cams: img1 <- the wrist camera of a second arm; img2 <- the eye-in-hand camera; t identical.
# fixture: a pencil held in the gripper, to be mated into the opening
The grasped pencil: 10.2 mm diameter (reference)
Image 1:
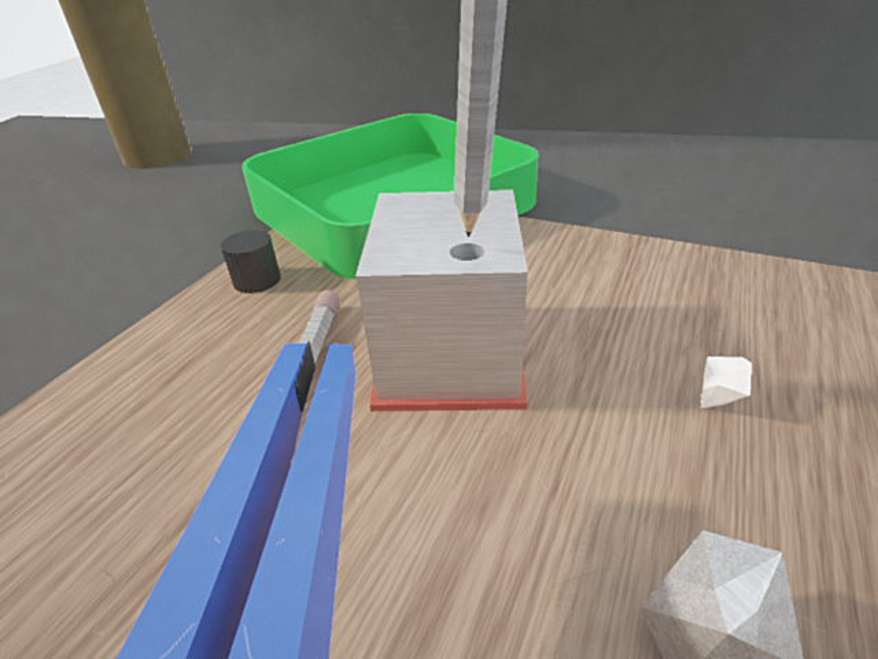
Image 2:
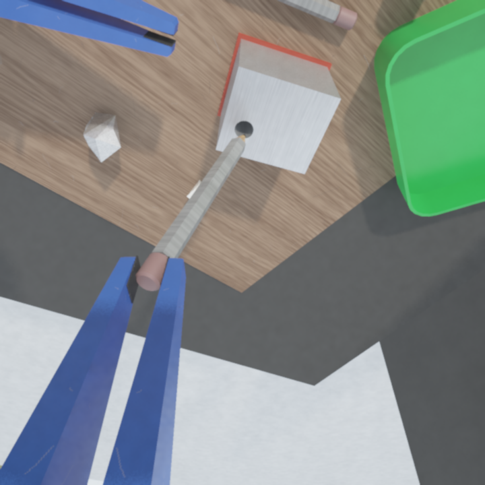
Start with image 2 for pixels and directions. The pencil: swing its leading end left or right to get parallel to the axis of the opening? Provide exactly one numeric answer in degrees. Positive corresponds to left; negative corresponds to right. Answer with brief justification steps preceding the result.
Leading end at [244, 135]
50 mm back along its center line: [217, 176]
If it were straight, that would be at [243, 180]
The difference has a component of 26.3 px left
At about 1.92 px/mm, that's 26.3 / 1.92 = 13.7 mm
Its rear end leans asin(13.7 / 50) = 16° that way, so its leading end points right
Final answer: 16
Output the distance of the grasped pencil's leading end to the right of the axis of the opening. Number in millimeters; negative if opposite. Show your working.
Leading end at [244, 135], opening at [244, 129]
Gap along the axis ≈ 5.5 mm
Pushed straight in, it lands at [244, 130]
Its miss has a component of 0.7 px right
Scale that way ≈ 1.59 px/mm
Offset = 0.7 / 1.59 = 0.4 mm
Final answer: 0.4
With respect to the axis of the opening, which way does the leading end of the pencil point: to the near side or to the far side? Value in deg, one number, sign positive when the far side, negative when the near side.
1
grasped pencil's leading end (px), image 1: [468, 236]
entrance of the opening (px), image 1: [467, 251]
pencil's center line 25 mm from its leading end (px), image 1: [472, 173]
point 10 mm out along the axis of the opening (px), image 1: [466, 224]
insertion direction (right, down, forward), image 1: [0.04, 0.80, 0.60]
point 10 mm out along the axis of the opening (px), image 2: [243, 137]
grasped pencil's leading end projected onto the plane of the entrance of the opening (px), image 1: [468, 250]
